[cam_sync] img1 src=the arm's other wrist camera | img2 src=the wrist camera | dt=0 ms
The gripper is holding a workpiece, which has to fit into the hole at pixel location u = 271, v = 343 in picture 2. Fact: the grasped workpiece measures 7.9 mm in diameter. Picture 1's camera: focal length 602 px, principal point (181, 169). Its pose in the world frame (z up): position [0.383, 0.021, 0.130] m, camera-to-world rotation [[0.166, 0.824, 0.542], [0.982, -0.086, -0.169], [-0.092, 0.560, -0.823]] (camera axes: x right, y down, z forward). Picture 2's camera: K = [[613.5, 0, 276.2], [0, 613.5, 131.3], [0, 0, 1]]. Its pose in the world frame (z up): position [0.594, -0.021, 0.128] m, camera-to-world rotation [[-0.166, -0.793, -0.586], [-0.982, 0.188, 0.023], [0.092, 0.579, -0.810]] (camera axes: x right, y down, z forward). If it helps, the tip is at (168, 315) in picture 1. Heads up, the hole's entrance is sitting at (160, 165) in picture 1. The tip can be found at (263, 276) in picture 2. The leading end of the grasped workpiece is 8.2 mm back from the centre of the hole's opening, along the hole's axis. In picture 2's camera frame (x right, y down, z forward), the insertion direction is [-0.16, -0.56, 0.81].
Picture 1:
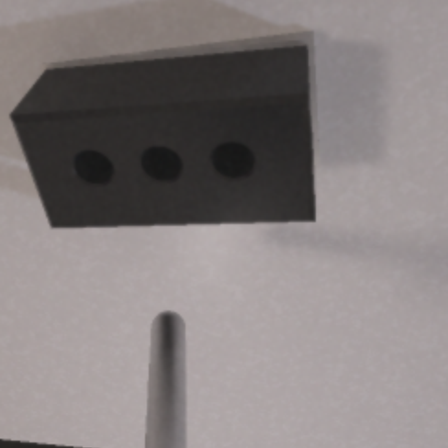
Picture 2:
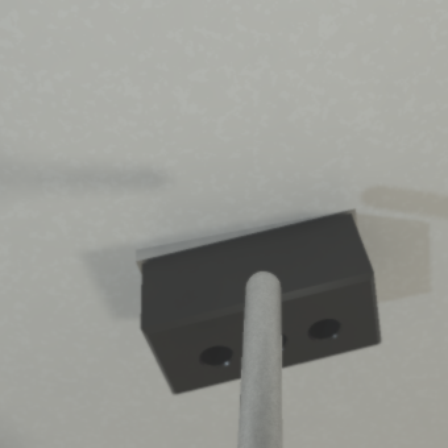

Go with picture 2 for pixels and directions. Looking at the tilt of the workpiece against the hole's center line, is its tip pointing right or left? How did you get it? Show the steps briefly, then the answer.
Tip at (263, 276)
30 mm back along its center line: (261, 399)
If it were straight, that would be at (286, 397)
The difference has a component of 25.7 px left
At about 5.36 px/mm, that's 25.7 / 5.36 = 4.8 mm
Its rear end leans asin(4.8 / 30) = 9° that way, so its tip points right
Answer: Right

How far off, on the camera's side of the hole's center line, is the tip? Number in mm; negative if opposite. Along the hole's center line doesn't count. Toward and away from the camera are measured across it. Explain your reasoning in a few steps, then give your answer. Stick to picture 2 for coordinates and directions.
Picture 2: tip at (263, 276), hole at (271, 343)
Picture 1: tip at (168, 315), hole at (160, 165)
Let g be the gap along the axis, d the offset away from picture 2's camera, and s the offset to the right in picture 2
s ≈ 1.3 mm
In picture 2 it looks -14.6 mm out along the axis: 0.81 g + 0.58 d = -14.6
In picture 1 it looks 32.4 mm out along the axis: 0.59 g - 0.74 d + 0.31 s = 32.4
Solving: g = 8.2 mm, d = -36.7 mm
Answer: 36.7
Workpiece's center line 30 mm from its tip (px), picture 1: (166, 435)
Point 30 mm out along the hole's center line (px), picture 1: (127, 264)
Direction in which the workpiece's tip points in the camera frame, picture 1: [0.00, -0.57, 0.82]
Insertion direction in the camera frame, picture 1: [0.16, -0.57, 0.81]
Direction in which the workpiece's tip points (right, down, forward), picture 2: [0.00, -0.57, 0.82]
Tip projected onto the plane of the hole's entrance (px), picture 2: (258, 250)
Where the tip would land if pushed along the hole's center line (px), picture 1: (174, 289)
